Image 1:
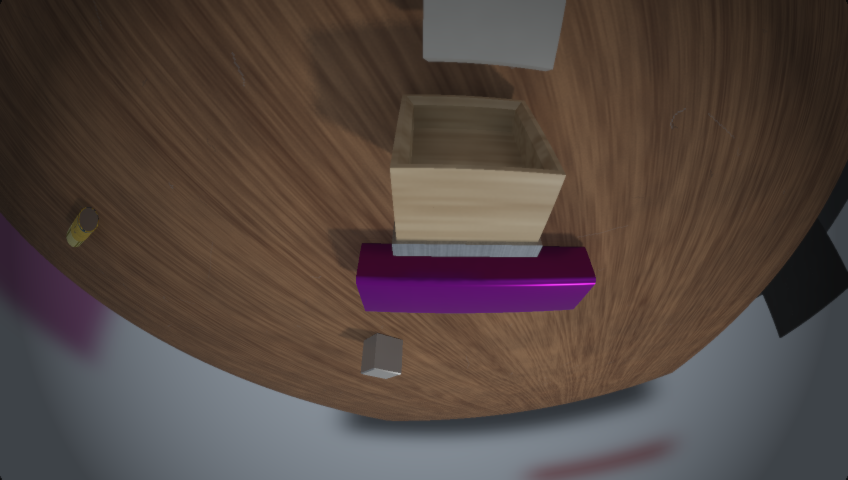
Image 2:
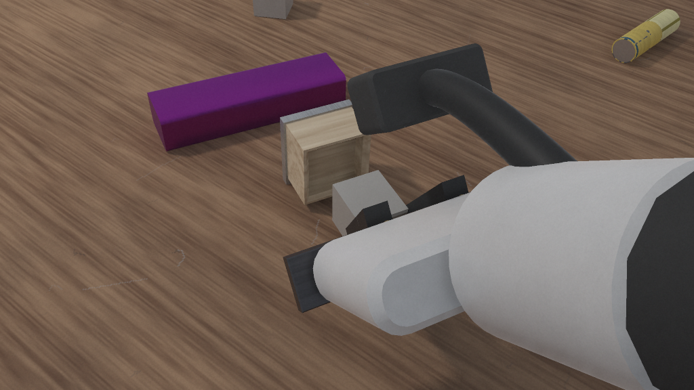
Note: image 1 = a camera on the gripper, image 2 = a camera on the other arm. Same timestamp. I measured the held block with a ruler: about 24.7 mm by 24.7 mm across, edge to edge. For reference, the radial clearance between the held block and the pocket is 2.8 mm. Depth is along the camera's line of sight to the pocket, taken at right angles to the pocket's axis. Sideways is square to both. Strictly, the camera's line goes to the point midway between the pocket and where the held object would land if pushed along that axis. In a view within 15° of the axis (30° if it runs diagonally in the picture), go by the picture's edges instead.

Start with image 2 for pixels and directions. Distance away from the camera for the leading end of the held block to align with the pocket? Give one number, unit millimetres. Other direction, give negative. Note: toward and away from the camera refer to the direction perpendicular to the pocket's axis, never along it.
-0.8
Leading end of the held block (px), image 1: [479, 49]
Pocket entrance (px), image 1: [472, 124]
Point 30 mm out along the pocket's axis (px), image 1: [484, 4]
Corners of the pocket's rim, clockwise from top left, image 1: [413, 98], [516, 104], [547, 164], [407, 158]
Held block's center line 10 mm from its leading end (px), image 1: [483, 6]
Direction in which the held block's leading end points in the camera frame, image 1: [-0.01, 0.63, 0.77]
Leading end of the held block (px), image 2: [354, 194]
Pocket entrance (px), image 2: [337, 169]
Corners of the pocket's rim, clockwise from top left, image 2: [310, 154], [365, 138], [362, 182], [310, 198]
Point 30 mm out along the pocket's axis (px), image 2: [364, 206]
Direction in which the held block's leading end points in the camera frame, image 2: [-0.44, -0.63, 0.64]
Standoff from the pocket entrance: 19.5 mm
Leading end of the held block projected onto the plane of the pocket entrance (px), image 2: [337, 170]
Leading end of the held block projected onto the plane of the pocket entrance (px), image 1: [472, 123]
